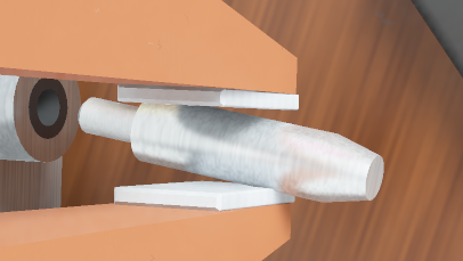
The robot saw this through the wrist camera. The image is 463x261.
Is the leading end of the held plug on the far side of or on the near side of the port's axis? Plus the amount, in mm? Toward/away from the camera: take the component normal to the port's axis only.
0 mm

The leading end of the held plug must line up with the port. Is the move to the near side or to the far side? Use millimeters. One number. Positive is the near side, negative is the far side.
0

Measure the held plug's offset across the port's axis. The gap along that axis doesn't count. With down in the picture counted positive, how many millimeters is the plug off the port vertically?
1 mm

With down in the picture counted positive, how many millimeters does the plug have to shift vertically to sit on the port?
-1 mm

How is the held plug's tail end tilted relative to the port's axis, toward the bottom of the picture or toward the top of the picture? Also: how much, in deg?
Down, 9 degrees

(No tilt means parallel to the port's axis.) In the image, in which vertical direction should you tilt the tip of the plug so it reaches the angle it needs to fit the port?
Down
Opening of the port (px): [48, 107]
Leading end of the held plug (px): [85, 114]
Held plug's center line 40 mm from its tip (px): [327, 167]
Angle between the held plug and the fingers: 88 degrees
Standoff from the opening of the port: 7 mm
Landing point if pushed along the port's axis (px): [46, 112]
